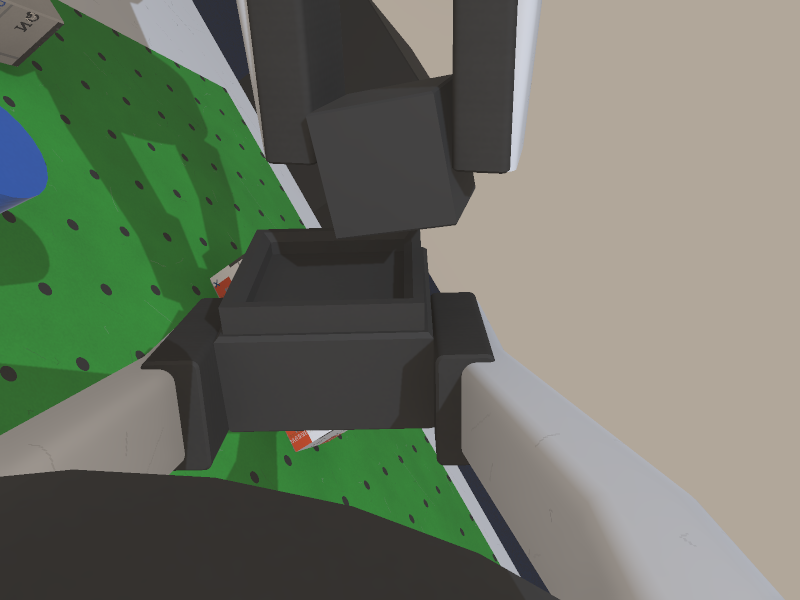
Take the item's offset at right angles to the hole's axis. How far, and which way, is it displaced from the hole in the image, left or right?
15.9 mm right

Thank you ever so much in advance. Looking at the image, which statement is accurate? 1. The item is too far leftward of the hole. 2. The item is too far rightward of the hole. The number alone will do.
2

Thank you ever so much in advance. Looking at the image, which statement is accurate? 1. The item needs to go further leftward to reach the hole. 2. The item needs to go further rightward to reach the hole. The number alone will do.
1

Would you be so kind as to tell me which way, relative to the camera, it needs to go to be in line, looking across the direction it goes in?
Away from the camera

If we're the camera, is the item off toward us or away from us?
toward us

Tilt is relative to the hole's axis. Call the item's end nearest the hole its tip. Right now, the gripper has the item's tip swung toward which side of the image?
Right

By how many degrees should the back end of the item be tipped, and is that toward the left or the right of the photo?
10°, toward the right.

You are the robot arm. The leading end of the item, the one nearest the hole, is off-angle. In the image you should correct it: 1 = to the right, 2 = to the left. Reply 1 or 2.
2

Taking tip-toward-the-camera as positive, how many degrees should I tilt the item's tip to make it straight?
-6 degrees

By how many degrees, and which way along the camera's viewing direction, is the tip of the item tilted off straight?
6° toward the camera
